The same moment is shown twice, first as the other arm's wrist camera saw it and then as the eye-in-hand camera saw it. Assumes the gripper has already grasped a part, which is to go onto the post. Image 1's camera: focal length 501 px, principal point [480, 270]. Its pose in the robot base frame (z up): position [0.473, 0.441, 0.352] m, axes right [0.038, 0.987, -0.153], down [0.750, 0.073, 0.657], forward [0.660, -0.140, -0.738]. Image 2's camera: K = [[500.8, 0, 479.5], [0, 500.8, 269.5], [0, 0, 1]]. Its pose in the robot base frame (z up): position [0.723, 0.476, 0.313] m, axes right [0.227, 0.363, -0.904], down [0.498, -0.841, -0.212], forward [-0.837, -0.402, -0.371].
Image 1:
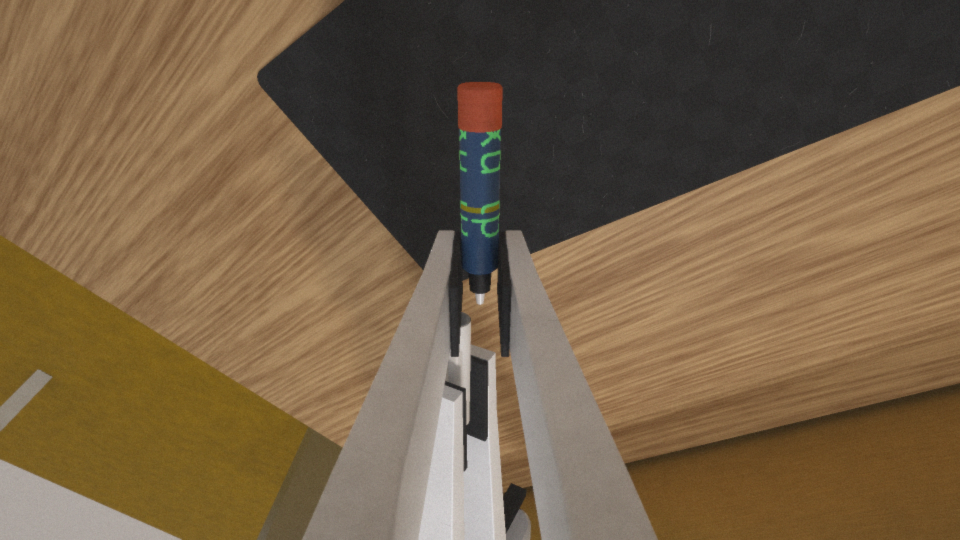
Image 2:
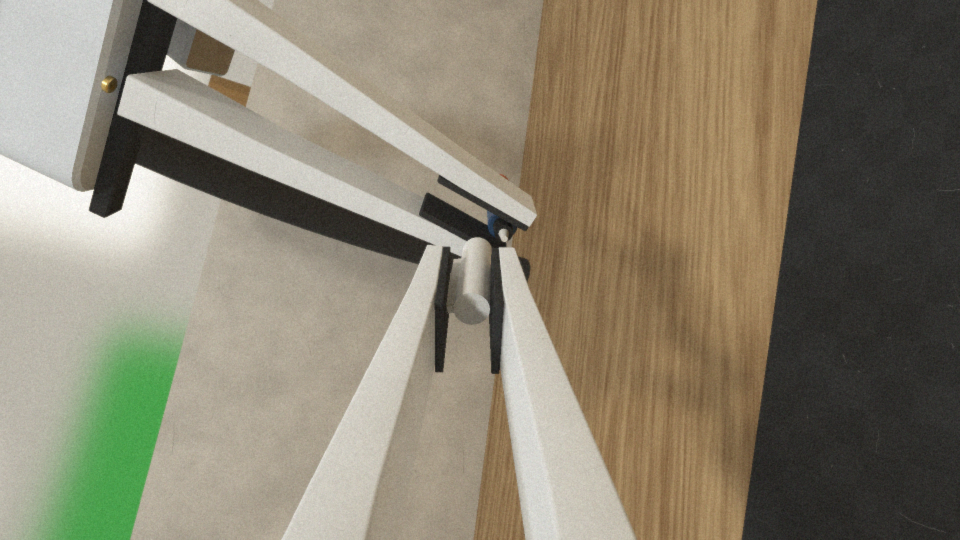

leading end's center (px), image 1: [454, 318]
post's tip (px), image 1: [480, 302]
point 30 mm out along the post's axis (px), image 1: [480, 380]
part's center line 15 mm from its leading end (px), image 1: [454, 360]
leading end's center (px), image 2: [477, 250]
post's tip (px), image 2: [504, 238]
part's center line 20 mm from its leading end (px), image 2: [474, 277]
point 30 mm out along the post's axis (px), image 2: [509, 279]
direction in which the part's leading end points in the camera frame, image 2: [0.04, -0.43, 0.90]
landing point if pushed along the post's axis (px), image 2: [477, 248]
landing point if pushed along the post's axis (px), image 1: [454, 313]

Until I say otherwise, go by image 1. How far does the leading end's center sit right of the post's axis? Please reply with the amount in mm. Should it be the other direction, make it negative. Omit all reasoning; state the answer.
-7.6

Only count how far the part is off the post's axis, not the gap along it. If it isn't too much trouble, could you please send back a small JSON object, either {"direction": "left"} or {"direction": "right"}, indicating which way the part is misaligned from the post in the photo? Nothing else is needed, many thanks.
{"direction": "left"}

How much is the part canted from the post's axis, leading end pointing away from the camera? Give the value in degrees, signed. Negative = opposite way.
2.0

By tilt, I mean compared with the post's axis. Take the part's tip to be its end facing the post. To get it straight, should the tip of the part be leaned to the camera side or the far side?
Lean it 2.0° to the camera side.

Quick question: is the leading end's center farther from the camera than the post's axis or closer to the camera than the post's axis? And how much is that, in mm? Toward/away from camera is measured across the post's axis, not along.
5.8 mm closer

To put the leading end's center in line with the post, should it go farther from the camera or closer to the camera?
farther

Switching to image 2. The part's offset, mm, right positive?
-9.1 mm

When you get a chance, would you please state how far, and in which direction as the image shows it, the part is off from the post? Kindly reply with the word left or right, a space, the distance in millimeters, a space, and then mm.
left 9.1 mm
